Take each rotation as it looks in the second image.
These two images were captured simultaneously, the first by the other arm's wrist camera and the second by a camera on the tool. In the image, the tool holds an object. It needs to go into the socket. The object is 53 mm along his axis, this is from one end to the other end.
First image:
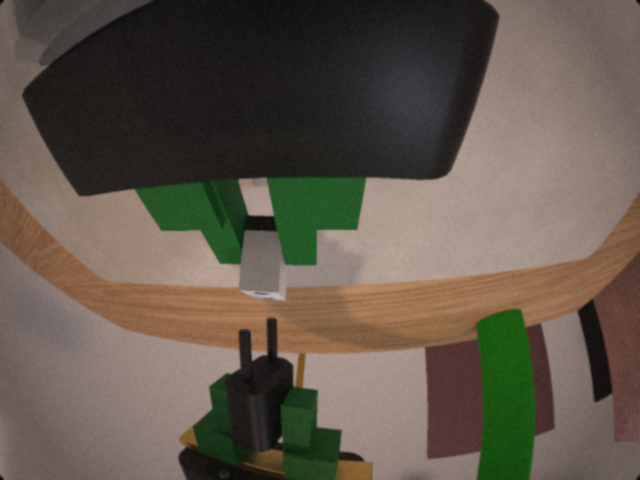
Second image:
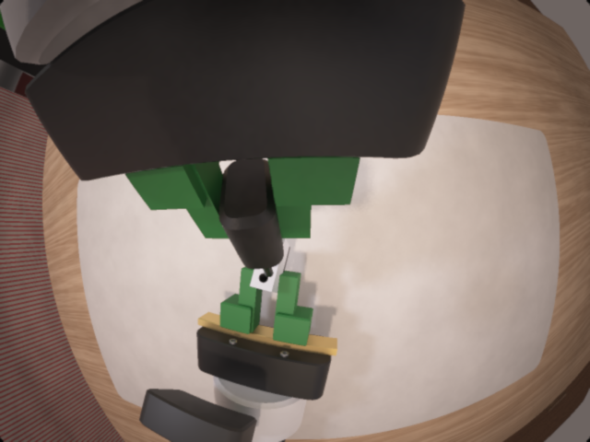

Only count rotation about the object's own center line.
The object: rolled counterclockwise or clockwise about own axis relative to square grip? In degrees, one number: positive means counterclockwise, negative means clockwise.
9
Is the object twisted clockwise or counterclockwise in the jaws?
Counterclockwise
